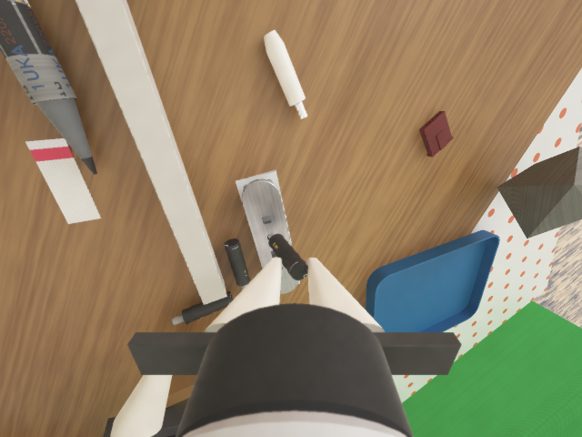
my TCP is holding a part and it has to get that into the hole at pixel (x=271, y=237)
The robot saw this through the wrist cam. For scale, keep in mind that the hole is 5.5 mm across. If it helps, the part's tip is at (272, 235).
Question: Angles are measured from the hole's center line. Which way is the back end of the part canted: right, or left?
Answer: It's canted right.
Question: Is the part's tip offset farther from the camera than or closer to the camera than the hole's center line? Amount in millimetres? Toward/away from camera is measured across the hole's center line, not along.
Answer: Closer, 5.8 mm
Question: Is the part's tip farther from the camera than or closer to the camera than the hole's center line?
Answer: Closer
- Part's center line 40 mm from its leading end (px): (296, 266)
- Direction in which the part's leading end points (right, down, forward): [-0.42, -0.39, 0.82]
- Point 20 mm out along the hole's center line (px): (274, 252)
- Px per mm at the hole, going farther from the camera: 1.2
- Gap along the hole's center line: 7.8 mm
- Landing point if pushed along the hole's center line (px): (270, 230)
